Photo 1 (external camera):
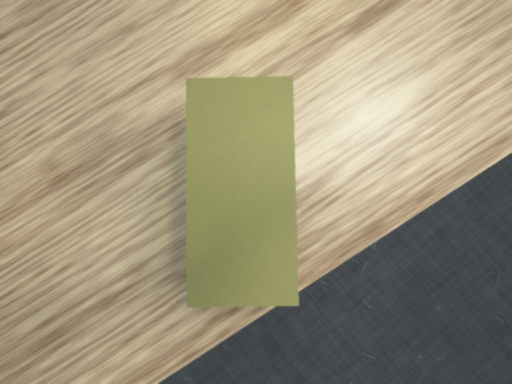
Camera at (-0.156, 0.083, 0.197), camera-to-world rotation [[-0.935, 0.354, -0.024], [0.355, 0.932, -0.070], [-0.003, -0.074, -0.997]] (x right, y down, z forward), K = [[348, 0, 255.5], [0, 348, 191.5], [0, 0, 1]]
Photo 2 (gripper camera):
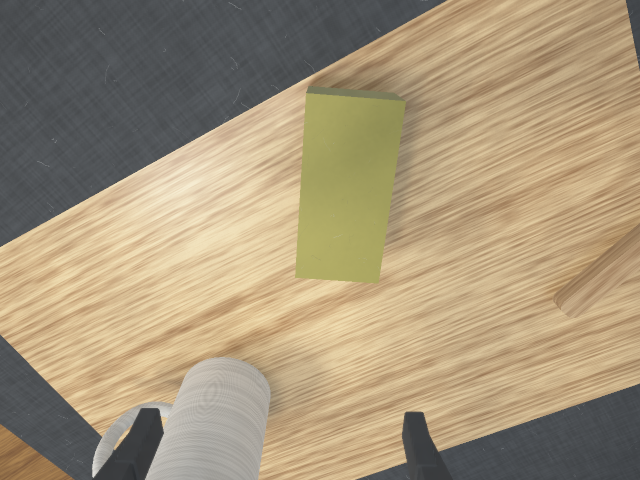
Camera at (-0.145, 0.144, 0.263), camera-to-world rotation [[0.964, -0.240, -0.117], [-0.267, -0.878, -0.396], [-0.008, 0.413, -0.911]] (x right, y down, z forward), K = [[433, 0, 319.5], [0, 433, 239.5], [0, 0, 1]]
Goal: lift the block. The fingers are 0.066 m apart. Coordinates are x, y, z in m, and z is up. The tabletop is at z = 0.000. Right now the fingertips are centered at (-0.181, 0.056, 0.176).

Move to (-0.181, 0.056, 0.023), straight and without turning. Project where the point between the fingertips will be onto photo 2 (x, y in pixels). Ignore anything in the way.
(304, 217)

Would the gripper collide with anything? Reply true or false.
true
